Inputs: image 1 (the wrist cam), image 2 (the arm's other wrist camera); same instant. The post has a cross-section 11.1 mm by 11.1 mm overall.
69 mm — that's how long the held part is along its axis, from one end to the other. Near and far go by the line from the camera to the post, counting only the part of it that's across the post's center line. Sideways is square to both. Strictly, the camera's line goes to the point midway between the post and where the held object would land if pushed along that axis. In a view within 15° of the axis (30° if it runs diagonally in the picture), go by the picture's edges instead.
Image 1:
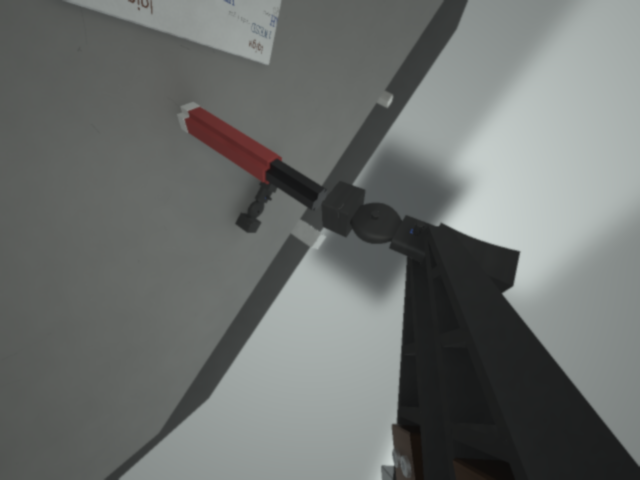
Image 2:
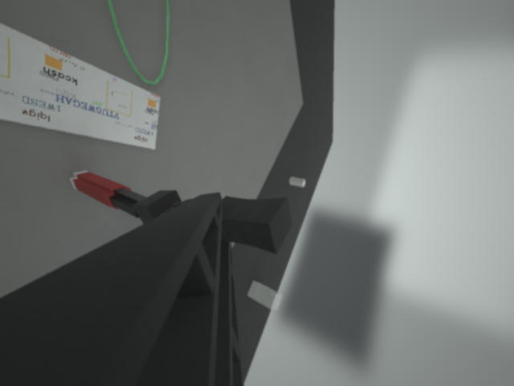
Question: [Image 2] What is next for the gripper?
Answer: Tilt the held part's back end 9.5° toward the bottom of the picture and 6.8° to the far side, pivoting on its leading end. Turn it 7.5° clockwise, as seen from its back end. Move the held part 1.0 mm toward the bottom of the picture and 1.0 mm to the near side. Then guide it straight on.
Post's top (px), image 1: [319, 200]
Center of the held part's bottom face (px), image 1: [331, 204]
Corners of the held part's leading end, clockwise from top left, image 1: [340, 179], [339, 205], [322, 228], [320, 203]
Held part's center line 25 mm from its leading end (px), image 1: [383, 225]
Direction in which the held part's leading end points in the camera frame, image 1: [-0.84, -0.41, 0.36]
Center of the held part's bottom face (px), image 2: [155, 210]
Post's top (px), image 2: [146, 209]
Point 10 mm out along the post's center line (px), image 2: [158, 214]
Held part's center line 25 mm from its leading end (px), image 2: [187, 214]
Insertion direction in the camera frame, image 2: [-0.84, -0.22, 0.50]
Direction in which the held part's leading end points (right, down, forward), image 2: [-0.84, -0.02, 0.54]
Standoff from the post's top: 5.3 mm
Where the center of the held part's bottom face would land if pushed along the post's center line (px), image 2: [149, 208]
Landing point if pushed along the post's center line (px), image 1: [321, 198]

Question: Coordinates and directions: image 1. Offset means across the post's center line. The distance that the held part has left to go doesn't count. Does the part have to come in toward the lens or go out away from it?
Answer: in

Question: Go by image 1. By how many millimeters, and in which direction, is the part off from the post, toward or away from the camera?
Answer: 1.0 mm away from the camera
